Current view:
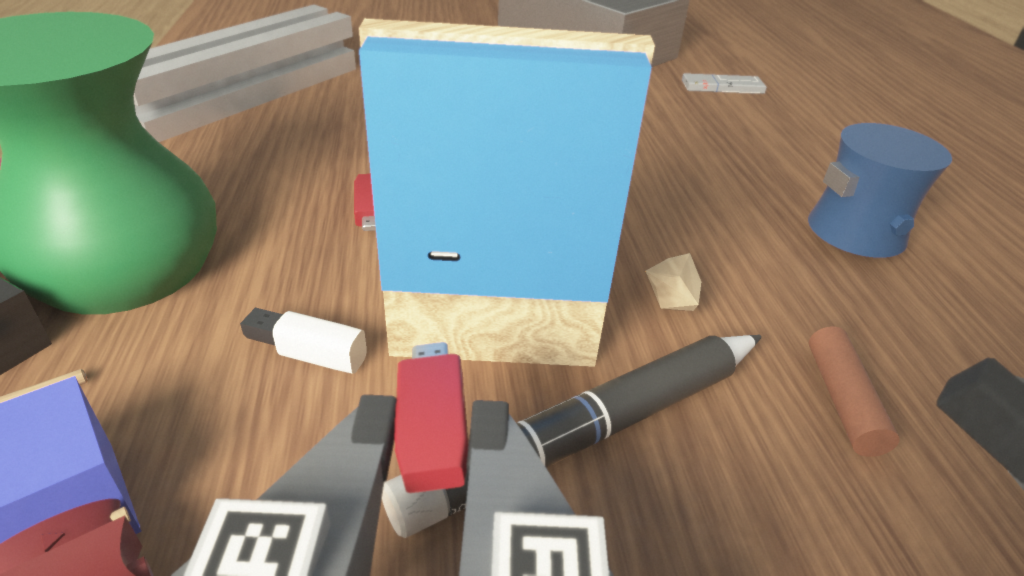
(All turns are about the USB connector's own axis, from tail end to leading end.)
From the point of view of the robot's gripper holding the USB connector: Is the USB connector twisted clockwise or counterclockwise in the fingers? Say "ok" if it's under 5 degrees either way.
counterclockwise
